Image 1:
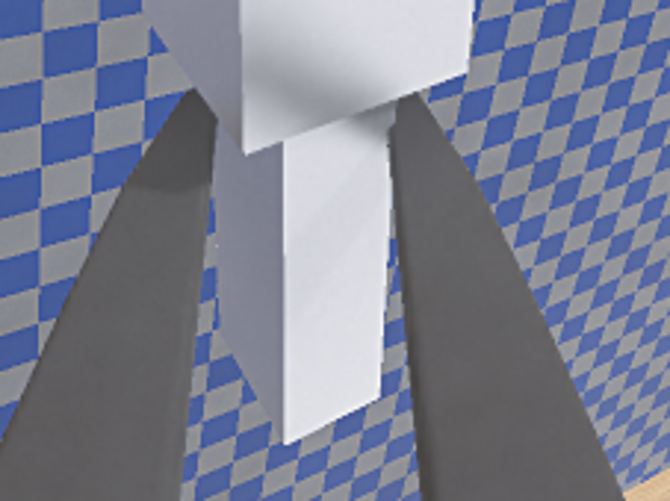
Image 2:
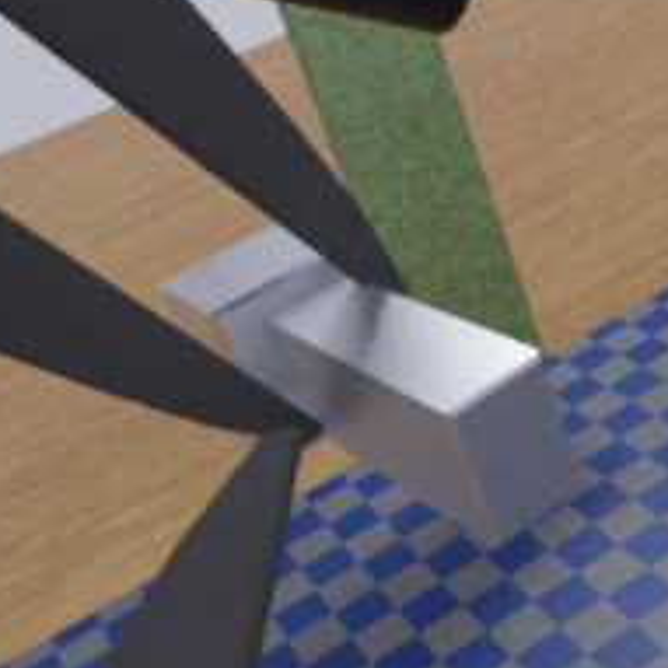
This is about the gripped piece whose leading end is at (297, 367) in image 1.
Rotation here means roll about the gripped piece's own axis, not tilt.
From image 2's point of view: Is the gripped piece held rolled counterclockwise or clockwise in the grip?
Clockwise
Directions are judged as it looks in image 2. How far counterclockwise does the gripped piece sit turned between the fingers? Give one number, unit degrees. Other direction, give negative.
-28.9
